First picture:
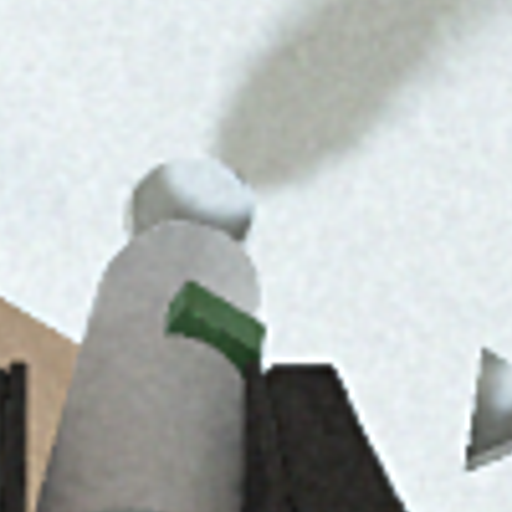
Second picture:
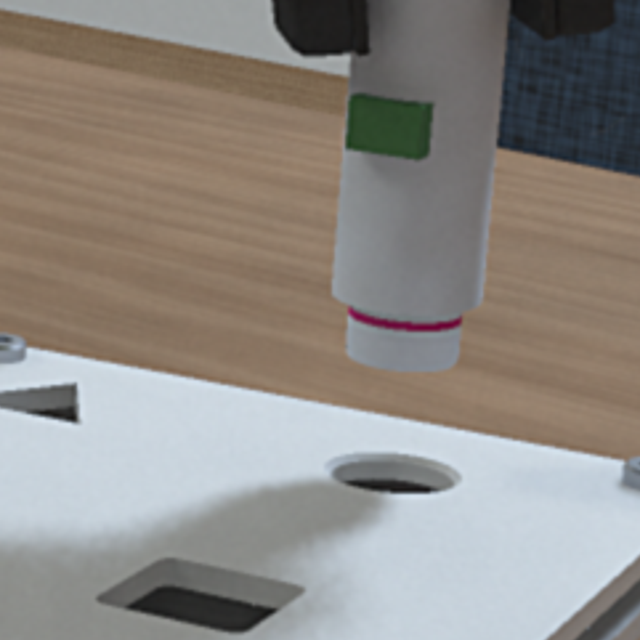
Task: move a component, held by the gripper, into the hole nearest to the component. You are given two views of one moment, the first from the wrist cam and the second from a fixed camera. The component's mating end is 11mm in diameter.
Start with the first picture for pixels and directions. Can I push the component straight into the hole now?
Yes. It's lined up and straight, so push it straight in.
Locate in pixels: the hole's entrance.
(190, 217)
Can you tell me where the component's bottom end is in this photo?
(182, 271)
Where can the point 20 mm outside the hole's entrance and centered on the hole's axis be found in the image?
(174, 312)
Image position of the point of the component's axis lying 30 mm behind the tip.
(150, 444)
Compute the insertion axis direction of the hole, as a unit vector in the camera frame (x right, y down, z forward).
[0.13, -0.28, 0.95]
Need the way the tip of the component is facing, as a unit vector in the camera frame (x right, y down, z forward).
[0.14, -0.28, 0.95]
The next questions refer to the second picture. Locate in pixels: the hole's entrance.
(392, 472)
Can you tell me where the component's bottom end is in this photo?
(401, 357)
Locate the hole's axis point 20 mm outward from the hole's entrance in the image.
(409, 274)
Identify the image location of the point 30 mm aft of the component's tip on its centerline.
(427, 52)
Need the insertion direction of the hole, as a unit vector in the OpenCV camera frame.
[-0.07, 0.97, 0.22]
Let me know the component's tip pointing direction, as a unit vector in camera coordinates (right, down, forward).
[-0.07, 0.97, 0.21]
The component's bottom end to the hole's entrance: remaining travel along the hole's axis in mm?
11.6 mm
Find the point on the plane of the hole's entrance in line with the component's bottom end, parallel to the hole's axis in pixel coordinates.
(392, 472)
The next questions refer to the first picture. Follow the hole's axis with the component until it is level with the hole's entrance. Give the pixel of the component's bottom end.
(191, 219)
